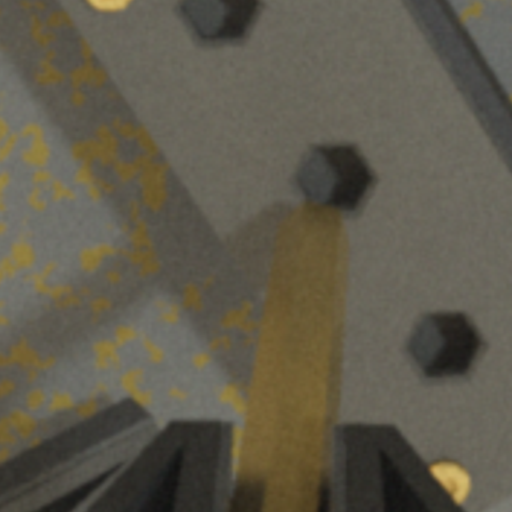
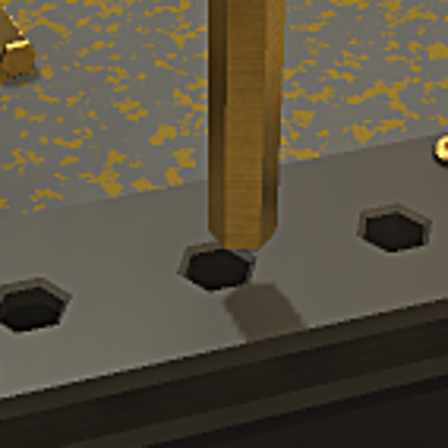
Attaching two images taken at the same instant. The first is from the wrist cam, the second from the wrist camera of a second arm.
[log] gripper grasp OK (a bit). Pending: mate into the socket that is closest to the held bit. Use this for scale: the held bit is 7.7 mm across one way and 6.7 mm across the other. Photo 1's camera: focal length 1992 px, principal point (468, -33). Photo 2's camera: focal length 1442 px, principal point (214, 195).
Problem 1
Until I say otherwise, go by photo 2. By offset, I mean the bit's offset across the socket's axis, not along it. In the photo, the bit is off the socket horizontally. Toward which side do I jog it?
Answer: The left side
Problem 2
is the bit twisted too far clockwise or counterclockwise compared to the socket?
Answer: clockwise
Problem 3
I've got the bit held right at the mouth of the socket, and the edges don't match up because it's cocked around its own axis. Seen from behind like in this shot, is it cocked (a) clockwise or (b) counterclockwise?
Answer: a
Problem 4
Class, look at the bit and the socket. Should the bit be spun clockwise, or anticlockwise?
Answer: anticlockwise
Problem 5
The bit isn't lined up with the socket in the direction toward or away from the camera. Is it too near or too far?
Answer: Too near
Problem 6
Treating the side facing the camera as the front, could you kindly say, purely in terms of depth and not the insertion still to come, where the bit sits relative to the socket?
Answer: In front of it
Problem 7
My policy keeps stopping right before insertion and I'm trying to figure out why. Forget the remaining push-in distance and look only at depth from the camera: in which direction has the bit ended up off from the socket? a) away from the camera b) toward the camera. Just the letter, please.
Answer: b
